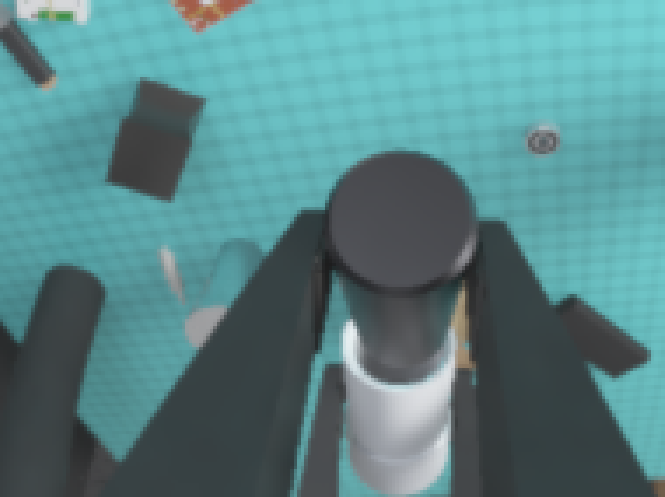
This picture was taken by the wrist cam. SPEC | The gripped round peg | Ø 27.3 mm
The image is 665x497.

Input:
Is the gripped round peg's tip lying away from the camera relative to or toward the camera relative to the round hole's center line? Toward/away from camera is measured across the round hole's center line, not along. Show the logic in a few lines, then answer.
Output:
Tip at (402, 321), round hole at (399, 342)
Gap along the axis ≈ 27.2 mm
Pushed straight in, it lands at (401, 371)
Its miss has a component of 29.0 px toward the camera
Scale that way ≈ 2.63 px/mm
Offset = 29.0 / 2.63 = 11.0 mm
=> toward

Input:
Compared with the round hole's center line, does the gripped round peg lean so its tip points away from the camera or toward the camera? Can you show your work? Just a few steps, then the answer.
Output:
Tip at (402, 321)
50 mm back along its center line: (401, 279)
If it were straight, that would be at (405, 199)
The difference has a component of 67.3 px toward the camera
At about 3.24 px/mm, that's 67.3 / 3.24 = 20.8 mm
Its rear end leans asin(20.8 / 50) = 25° that way, so its tip points away from the camera
=> away

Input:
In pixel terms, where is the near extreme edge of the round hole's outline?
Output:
(398, 381)

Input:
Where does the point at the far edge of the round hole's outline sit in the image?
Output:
(399, 305)

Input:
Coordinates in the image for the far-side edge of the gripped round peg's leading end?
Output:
(403, 280)

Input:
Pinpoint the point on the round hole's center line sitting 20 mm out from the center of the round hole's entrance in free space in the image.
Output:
(399, 305)

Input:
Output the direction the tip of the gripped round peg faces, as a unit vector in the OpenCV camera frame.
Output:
[-0.01, 0.20, 0.98]
